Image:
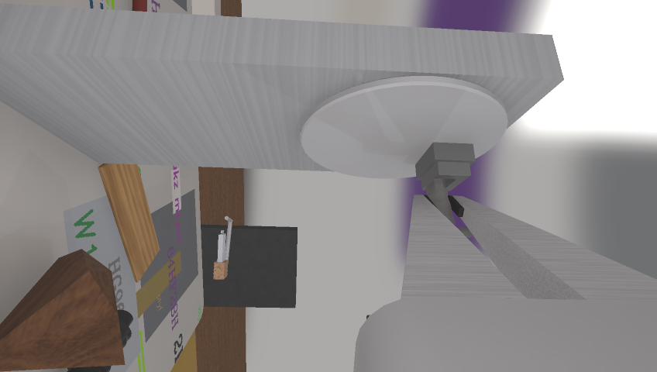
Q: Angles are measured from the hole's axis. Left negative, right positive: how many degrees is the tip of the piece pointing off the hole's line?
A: -7°
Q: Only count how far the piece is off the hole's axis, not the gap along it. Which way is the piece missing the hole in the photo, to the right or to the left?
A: It's missing it to the left.
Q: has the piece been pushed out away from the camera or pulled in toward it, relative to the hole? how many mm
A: pulled in toward the camera, 6.9 mm
